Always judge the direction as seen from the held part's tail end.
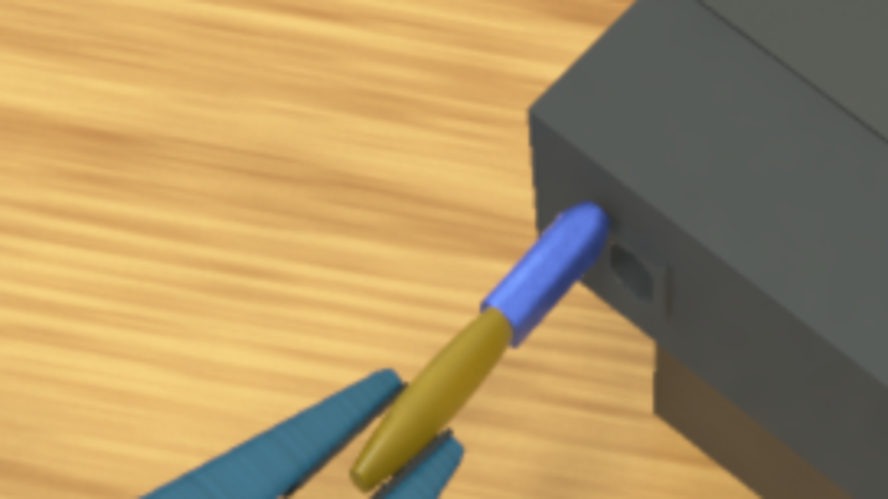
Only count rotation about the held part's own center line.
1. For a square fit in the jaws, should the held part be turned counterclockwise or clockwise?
Clockwise
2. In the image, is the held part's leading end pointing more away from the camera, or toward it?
Away
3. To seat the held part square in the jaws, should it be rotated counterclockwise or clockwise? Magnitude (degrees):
19° clockwise
